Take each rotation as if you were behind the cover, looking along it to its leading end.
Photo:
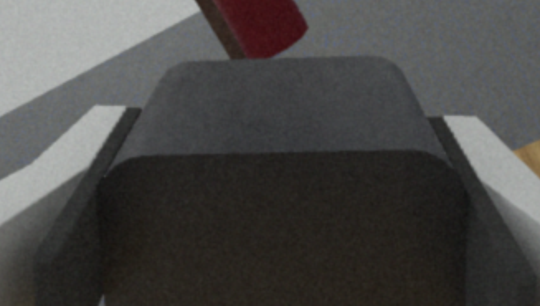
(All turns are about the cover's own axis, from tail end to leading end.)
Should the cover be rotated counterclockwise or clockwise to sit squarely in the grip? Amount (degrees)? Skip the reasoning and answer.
clockwise, 3°
